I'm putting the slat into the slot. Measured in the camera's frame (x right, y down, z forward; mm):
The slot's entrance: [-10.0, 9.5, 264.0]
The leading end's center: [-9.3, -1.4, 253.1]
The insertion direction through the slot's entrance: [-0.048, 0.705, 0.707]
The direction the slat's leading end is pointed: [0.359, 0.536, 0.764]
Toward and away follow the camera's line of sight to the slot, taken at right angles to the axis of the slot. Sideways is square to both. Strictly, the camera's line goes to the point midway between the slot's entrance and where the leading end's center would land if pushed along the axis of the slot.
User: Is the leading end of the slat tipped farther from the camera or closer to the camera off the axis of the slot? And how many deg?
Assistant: 10° farther

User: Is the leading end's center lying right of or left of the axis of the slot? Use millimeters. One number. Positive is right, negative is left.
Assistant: -0.1

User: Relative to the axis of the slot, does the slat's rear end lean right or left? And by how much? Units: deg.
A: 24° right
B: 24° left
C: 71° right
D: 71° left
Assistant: B
